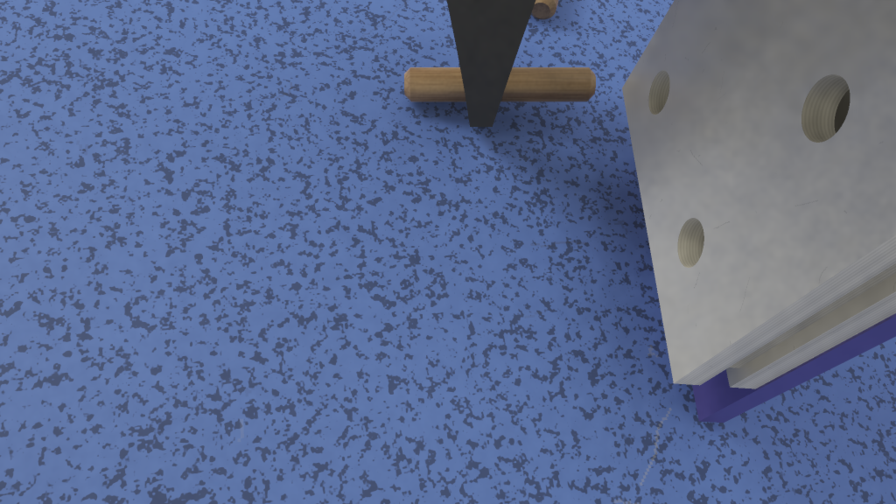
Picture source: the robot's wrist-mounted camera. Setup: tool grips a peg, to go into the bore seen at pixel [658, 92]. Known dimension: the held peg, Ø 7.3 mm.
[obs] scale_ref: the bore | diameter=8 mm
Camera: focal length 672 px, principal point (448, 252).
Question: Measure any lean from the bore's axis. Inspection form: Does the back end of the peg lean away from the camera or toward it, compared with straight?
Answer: The back end leans 8° away from the camera.
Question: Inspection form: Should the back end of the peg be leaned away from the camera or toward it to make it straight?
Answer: The back end should be leaned 8° toward the camera.
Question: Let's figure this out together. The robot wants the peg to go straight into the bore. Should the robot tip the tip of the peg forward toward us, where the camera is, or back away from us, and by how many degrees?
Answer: Back away from us, 8 degrees.
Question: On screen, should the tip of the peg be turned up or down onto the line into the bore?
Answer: down
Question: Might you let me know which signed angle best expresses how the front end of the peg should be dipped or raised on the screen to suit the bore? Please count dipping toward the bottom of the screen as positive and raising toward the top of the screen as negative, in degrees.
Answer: +8°
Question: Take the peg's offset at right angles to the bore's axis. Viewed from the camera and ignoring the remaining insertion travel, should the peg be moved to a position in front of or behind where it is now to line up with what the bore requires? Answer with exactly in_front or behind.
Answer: in_front
